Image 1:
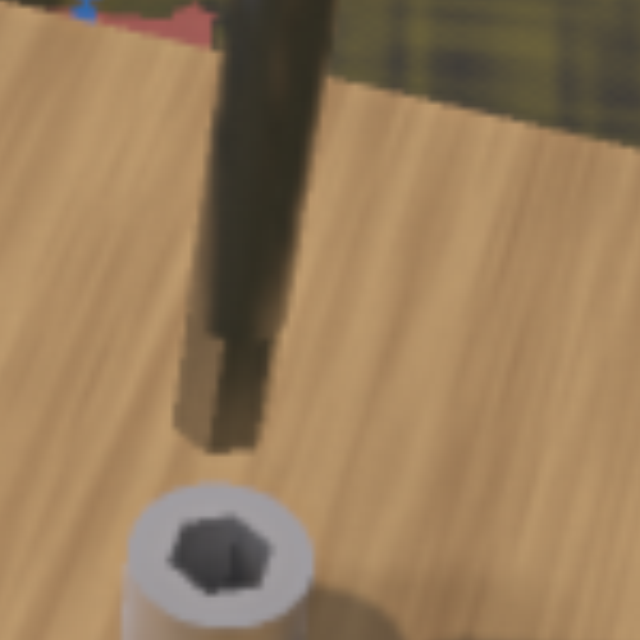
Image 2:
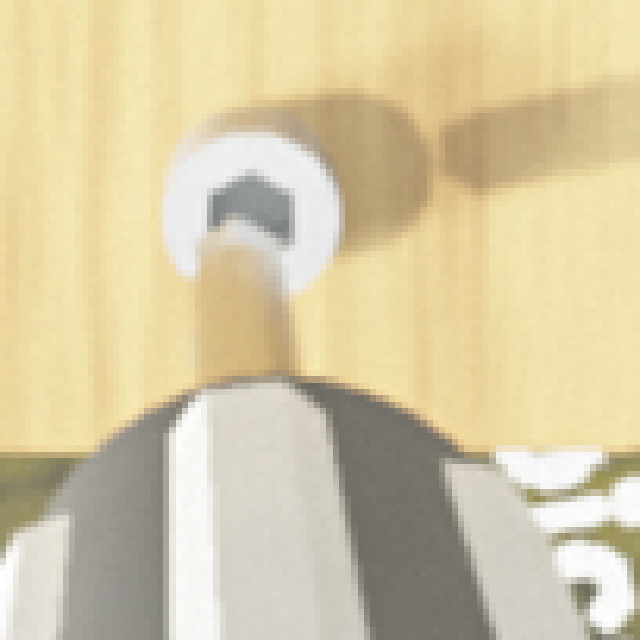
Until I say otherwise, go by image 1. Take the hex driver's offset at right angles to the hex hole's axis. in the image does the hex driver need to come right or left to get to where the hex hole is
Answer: right
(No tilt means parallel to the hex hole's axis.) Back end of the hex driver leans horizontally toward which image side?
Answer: Right
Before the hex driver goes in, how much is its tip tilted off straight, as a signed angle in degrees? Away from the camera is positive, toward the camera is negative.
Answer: -3.9°
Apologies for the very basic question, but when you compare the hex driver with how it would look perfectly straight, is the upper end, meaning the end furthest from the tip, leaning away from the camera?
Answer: Yes
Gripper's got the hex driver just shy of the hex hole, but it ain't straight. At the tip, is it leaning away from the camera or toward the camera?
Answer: Toward
